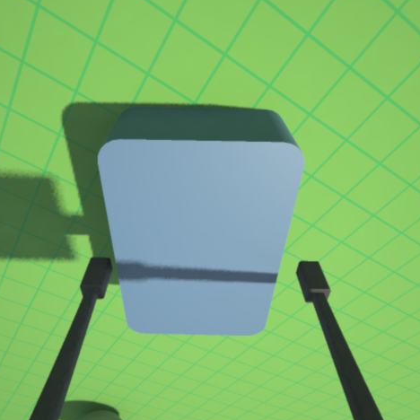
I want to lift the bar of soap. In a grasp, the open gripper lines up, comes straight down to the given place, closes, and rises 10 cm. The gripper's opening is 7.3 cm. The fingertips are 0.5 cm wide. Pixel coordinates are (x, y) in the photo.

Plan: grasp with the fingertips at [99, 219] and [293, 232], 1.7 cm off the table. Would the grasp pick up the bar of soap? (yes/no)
yes
